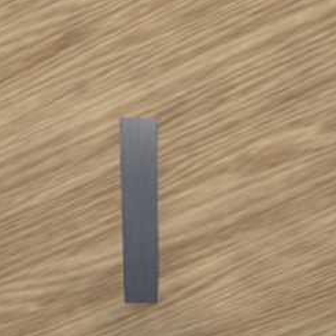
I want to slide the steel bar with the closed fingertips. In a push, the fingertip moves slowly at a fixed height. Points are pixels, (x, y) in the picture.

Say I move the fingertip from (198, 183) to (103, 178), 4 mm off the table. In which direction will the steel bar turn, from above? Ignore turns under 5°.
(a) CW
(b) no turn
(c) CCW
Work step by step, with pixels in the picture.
In the picture, it goes mostly left.
The center of mass is at (140, 213).
The push's line passes above the center of mass.
Pushing left, above the center of mass, turns it counterclockwise.
Answer: c
